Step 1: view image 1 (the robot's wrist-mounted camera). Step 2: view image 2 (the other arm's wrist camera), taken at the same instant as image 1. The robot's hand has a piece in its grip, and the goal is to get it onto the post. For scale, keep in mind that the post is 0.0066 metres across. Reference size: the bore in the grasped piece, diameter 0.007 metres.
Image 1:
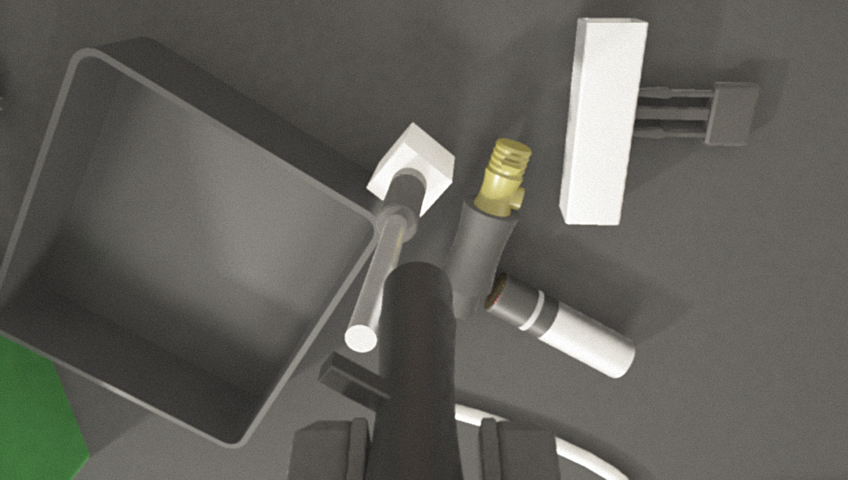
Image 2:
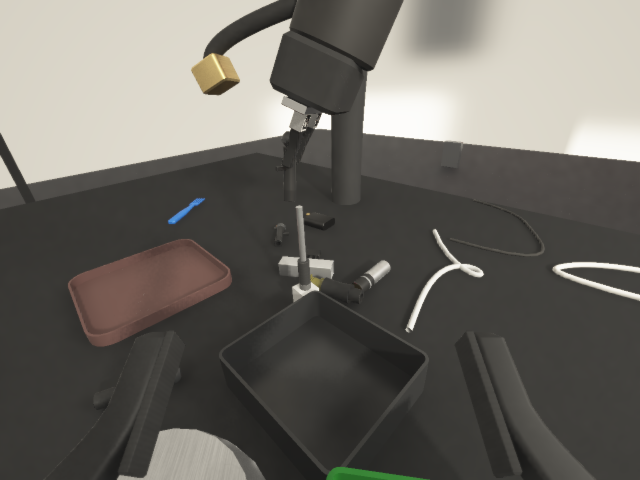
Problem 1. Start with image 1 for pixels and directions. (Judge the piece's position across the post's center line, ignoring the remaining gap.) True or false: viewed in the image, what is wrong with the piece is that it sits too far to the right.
True
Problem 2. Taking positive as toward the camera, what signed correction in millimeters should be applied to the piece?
-15.8 mm
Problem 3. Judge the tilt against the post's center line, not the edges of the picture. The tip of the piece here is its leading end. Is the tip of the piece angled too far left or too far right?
Too far left
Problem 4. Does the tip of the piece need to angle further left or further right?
Further right
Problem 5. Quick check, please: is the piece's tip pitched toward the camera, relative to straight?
Yes
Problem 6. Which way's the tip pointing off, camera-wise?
Toward the camera.
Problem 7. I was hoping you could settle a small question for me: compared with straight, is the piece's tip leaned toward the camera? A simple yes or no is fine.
Yes
